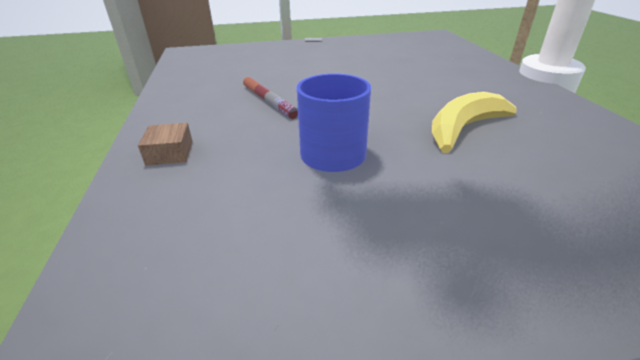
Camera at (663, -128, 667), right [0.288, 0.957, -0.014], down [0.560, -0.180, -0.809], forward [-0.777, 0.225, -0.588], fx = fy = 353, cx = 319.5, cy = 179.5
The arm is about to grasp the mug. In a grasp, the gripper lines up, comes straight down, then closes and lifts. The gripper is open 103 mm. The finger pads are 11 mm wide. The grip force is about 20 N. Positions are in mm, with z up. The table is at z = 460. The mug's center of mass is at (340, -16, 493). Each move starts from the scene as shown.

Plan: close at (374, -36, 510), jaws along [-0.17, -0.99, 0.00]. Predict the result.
It slips out as the fingers close.

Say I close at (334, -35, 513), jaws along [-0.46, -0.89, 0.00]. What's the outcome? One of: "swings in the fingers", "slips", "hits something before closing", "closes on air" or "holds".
hits something before closing

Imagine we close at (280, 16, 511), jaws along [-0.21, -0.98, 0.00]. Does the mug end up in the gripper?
No.

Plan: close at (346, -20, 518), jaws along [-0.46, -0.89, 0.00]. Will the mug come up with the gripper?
Yes

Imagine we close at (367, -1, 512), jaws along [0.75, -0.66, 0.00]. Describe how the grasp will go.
It slips out as the fingers close.
